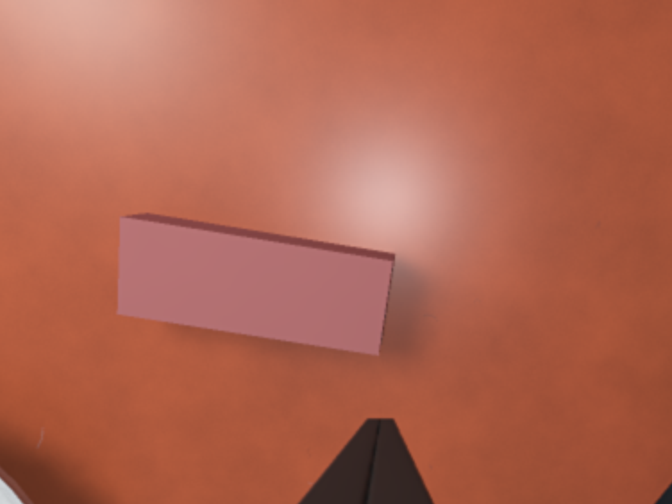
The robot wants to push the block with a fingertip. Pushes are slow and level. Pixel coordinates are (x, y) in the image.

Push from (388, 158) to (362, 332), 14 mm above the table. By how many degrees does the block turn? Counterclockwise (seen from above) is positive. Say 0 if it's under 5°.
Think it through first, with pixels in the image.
In the image, it goes mostly down.
The center of mass is at (260, 282).
The push's line passes right of the center of mass.
Pushing down, right of the center of mass, turns it clockwise.
Answer: -30
